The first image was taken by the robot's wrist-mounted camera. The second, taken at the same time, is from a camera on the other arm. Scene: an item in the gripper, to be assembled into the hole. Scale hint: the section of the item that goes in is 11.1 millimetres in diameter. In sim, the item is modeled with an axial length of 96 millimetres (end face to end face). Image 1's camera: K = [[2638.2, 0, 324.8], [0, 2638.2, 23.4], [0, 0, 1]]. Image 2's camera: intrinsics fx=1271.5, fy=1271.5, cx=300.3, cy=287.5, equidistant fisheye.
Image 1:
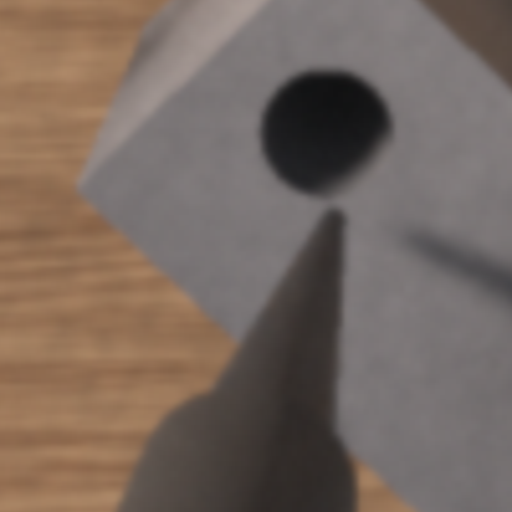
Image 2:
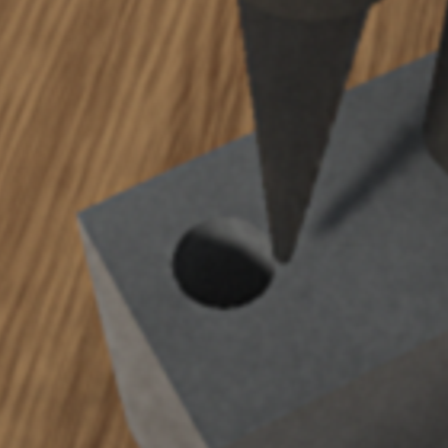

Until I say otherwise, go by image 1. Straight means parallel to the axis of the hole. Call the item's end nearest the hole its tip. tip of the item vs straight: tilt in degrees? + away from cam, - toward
-2°
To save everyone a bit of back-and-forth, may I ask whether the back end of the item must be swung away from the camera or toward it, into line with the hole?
Toward
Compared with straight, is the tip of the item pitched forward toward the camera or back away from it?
The tip is pitched forward toward the camera.
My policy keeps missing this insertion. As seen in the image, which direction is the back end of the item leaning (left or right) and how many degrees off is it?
Left, 5 degrees
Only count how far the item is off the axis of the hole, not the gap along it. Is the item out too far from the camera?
Yes
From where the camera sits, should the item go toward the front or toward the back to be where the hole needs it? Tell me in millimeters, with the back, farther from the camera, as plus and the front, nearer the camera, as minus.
-6.4 mm
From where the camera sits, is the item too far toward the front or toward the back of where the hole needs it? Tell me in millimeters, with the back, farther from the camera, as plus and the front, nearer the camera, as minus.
+6.4 mm
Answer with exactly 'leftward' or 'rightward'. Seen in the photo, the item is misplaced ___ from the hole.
rightward
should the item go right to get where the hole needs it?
no
